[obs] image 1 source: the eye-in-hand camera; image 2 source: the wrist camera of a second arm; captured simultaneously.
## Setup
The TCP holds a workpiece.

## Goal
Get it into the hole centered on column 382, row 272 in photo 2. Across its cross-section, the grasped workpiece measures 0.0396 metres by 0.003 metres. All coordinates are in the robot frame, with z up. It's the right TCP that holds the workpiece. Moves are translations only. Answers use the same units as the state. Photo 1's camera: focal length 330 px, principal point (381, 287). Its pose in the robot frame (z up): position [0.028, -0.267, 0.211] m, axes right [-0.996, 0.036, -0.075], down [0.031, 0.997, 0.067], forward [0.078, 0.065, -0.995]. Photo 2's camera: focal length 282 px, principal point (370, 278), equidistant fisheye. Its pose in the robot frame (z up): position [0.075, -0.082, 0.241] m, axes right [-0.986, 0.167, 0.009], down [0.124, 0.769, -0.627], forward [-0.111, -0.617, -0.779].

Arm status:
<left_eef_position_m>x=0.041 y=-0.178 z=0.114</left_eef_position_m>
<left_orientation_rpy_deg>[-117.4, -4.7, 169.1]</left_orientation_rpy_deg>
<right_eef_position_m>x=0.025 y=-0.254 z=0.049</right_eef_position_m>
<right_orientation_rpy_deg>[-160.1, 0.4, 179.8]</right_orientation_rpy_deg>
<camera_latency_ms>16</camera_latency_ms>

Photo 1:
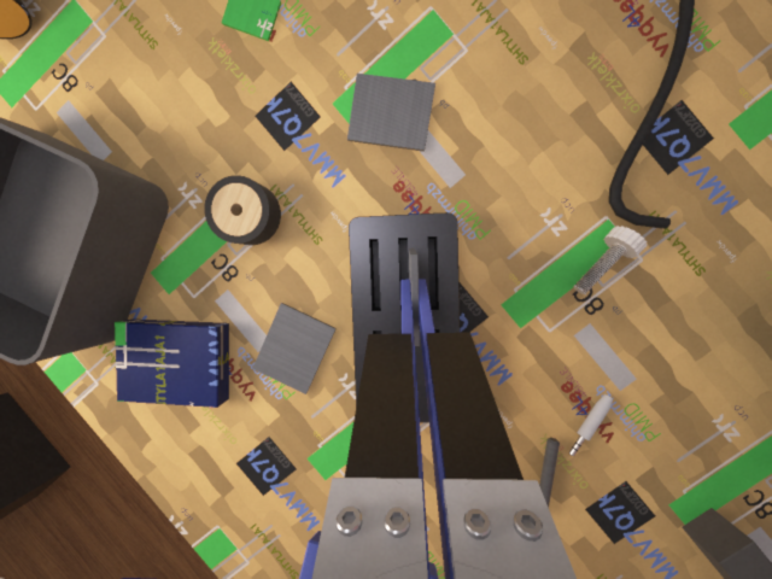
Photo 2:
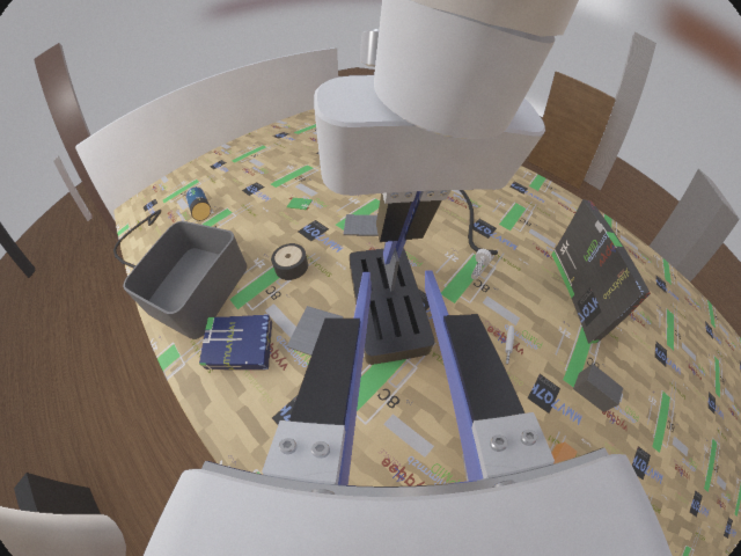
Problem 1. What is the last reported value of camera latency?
16 ms

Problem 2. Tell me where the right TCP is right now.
x=0.025 y=-0.254 z=0.049
